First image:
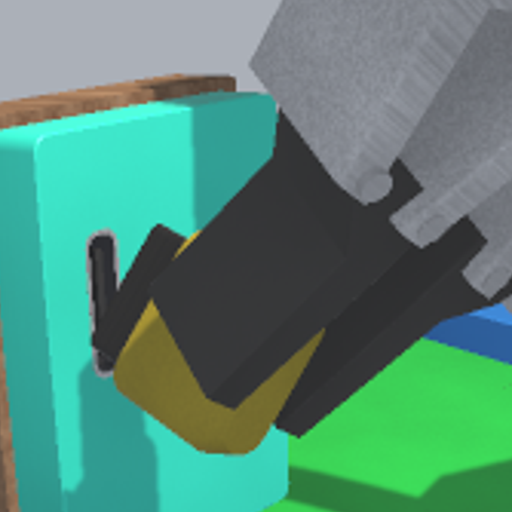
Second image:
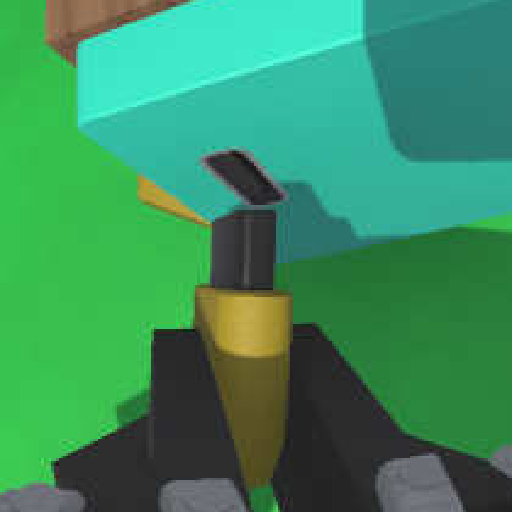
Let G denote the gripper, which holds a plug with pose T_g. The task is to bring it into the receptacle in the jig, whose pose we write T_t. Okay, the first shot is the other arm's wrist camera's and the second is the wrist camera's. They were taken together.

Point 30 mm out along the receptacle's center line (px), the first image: (240, 330)
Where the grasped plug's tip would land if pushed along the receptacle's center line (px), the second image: (236, 173)
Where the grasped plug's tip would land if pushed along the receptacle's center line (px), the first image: (101, 282)
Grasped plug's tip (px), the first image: (130, 287)
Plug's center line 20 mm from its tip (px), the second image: (235, 349)
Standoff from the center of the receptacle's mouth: 7 mm

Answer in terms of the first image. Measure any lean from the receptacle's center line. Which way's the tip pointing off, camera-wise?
Away from the camera.

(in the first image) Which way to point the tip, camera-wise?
Toward the camera.

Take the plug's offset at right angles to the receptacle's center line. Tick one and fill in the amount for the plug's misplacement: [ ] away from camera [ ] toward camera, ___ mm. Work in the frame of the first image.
Toward camera, 2 mm
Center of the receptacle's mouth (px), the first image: (105, 304)

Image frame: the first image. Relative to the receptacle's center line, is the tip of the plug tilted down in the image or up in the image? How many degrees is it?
15° up

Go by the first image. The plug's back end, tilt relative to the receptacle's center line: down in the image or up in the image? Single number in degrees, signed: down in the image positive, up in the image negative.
15

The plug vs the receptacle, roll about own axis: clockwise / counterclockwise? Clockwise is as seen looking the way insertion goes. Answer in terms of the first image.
Clockwise

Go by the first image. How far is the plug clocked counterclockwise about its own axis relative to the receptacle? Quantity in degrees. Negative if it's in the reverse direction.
-31
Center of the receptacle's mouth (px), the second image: (247, 181)
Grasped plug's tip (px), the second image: (240, 215)
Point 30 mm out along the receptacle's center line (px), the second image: (265, 371)
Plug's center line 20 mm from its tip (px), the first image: (203, 334)
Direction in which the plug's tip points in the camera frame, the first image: [-0.59, -0.36, 0.72]

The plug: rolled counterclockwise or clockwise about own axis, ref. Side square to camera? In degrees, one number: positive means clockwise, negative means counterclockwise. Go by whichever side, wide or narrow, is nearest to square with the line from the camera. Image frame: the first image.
-5

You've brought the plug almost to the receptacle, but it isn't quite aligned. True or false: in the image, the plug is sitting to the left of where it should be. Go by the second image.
True
